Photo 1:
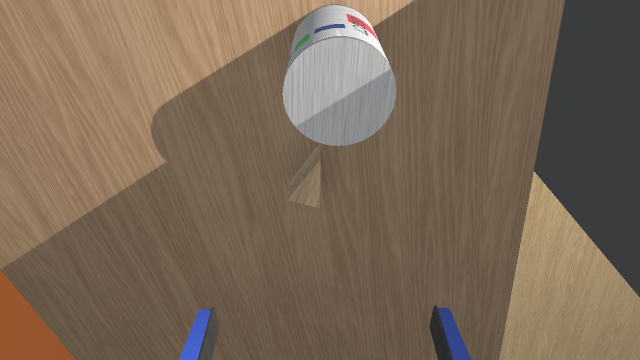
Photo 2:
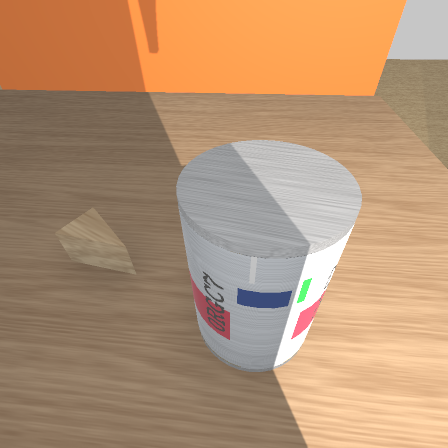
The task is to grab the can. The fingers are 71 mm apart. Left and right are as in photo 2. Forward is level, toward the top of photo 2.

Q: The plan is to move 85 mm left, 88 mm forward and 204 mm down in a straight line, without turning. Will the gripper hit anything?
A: No
